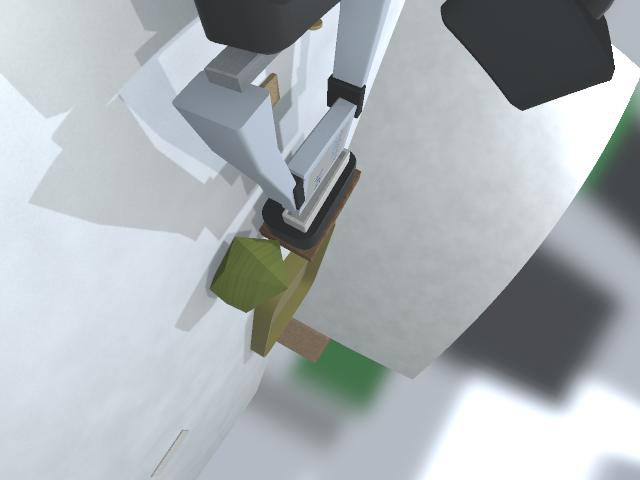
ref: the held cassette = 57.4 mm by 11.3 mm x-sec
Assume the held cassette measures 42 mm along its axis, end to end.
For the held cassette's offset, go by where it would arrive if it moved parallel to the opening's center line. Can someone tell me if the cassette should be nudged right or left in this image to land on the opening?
It should be nudged right.
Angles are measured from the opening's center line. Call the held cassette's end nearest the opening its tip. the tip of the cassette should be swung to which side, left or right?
right
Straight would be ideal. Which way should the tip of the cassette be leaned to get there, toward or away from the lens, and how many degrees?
Away from the lens, 3°
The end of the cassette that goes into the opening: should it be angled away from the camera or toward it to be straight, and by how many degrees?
Away from the camera, 3°
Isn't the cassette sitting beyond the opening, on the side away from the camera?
No
